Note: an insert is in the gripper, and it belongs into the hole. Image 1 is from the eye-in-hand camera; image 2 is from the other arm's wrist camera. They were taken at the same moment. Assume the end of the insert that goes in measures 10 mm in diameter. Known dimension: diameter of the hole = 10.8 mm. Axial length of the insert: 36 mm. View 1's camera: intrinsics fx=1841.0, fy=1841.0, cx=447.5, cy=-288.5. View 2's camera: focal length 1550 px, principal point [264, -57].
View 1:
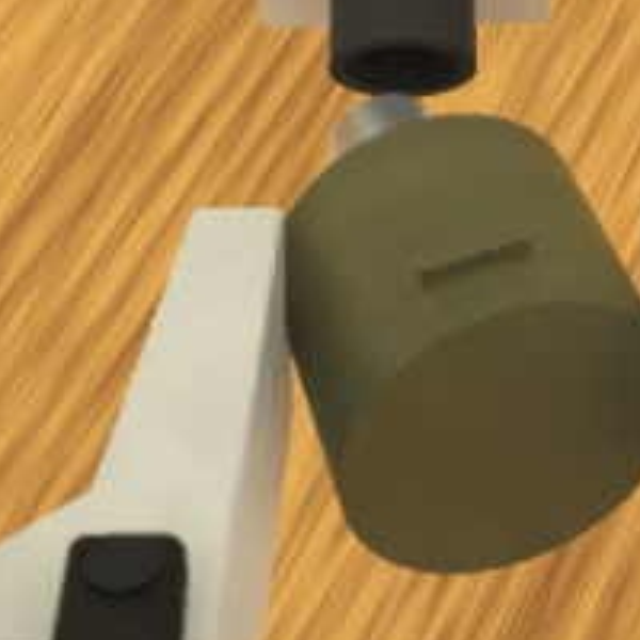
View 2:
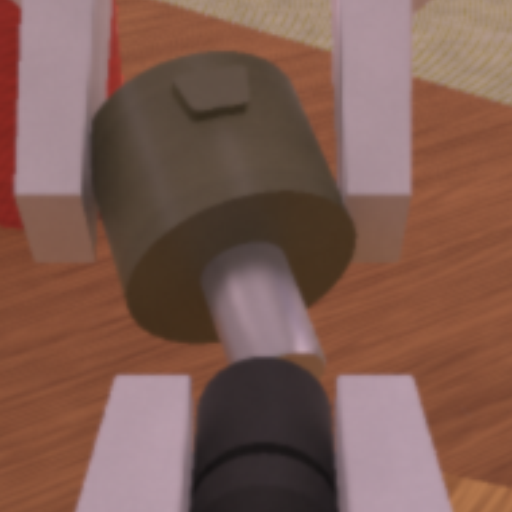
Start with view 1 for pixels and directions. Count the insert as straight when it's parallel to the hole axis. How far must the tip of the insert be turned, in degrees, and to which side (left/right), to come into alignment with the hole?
16.2 degrees, right

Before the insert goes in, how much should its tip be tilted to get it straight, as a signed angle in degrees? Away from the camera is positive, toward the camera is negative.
-29.2°

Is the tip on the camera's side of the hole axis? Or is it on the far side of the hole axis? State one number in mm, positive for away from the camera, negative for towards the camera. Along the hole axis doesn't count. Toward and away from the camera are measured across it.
-0.4
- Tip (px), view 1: [380, 135]
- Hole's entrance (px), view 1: [402, 69]
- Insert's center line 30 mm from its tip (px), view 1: [486, 379]
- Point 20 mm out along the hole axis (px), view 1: [402, 284]
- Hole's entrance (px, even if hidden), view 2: [264, 417]
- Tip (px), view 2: [282, 379]
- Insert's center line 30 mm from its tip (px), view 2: [205, 168]
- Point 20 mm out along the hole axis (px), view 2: [264, 322]
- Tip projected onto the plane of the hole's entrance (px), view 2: [283, 413]
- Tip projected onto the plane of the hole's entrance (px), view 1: [381, 67]

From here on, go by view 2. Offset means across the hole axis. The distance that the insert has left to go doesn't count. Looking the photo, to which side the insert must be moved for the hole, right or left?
Left

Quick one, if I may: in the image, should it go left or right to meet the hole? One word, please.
left

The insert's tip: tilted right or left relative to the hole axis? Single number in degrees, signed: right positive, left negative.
17.1

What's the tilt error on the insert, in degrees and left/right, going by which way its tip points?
17.1° right
